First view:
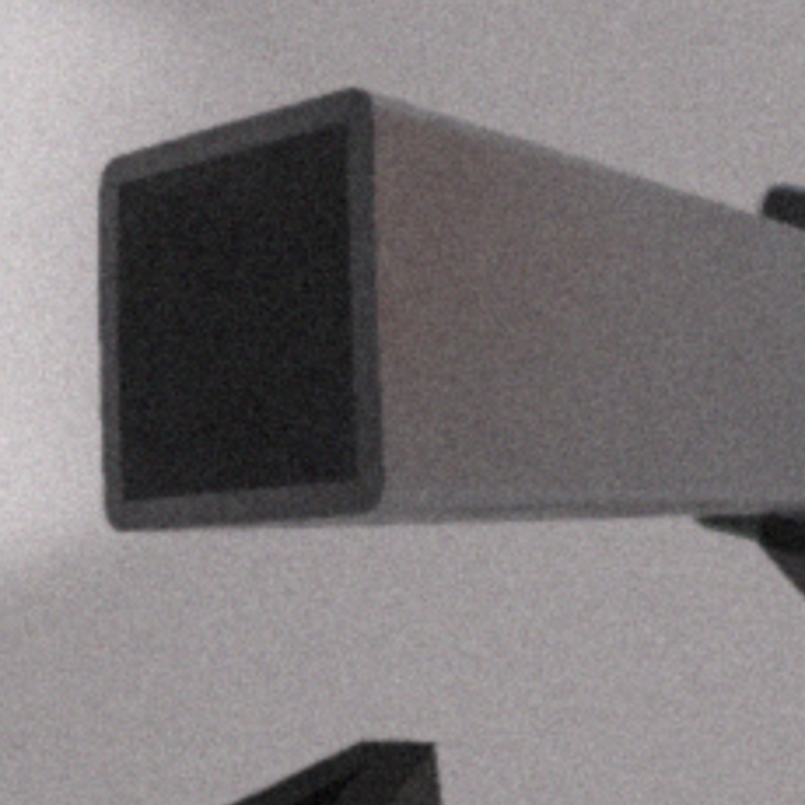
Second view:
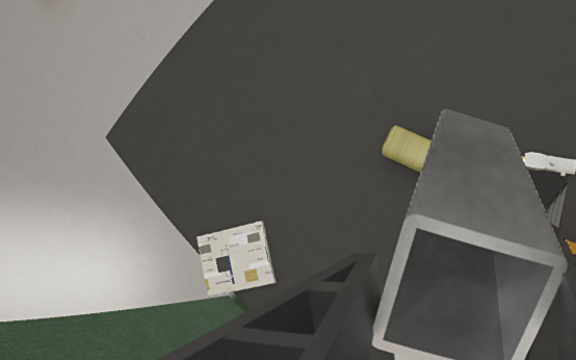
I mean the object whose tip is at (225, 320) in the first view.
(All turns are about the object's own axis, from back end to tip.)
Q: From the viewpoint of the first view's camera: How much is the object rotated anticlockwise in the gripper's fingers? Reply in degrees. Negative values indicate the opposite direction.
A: 17

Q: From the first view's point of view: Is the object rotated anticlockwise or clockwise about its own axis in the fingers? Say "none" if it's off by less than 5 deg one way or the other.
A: anticlockwise

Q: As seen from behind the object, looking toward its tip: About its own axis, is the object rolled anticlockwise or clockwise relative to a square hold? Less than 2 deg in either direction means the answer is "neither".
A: clockwise
